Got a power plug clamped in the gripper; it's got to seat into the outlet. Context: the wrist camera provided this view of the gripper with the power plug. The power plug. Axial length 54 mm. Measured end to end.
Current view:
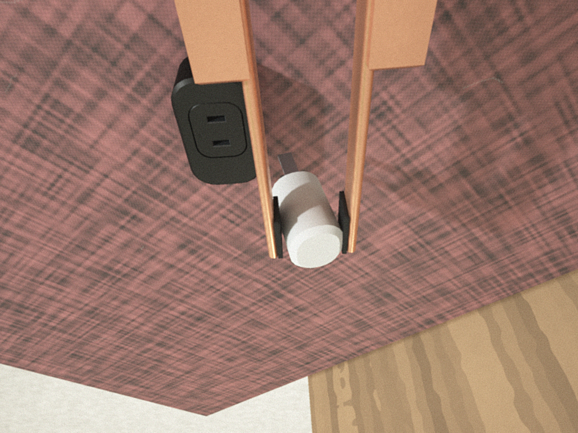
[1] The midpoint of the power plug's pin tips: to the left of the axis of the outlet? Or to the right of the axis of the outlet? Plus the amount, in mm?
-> right, 30.4 mm
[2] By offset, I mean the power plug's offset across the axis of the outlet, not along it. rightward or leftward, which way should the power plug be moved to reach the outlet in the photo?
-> leftward
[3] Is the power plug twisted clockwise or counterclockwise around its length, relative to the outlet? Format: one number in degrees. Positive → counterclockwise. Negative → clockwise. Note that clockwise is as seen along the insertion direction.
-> 1
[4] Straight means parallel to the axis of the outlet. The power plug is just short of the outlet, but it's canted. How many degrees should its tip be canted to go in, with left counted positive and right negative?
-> -11°
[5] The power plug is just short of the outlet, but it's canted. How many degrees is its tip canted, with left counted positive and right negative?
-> +11°
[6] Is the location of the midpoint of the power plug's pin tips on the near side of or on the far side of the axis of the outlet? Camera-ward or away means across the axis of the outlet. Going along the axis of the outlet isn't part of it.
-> far side
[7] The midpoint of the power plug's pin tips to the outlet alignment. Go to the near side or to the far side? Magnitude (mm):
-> near side, 16.4 mm
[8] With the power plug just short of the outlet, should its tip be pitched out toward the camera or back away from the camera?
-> Out toward the camera
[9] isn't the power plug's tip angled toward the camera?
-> no
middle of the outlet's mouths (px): (218, 131)
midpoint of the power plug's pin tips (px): (285, 164)
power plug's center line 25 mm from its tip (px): (298, 200)
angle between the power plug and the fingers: 89°
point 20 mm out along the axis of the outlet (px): (215, 160)
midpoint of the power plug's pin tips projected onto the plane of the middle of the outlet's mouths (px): (284, 162)
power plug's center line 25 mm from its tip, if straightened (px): (287, 202)
